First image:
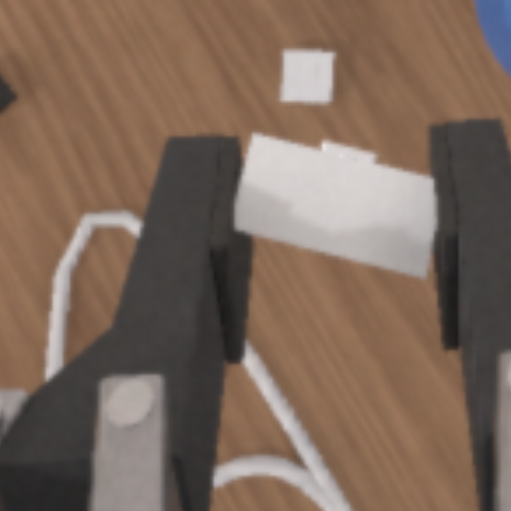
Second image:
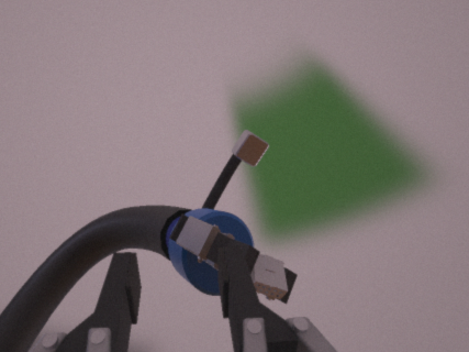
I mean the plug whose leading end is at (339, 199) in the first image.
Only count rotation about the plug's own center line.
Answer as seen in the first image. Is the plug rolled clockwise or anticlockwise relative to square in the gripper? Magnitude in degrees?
16 deg clockwise

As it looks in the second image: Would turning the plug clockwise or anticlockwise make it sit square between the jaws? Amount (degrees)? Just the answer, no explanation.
16 deg clockwise

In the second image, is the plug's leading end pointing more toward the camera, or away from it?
toward

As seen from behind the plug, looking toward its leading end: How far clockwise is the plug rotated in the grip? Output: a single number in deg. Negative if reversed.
+16
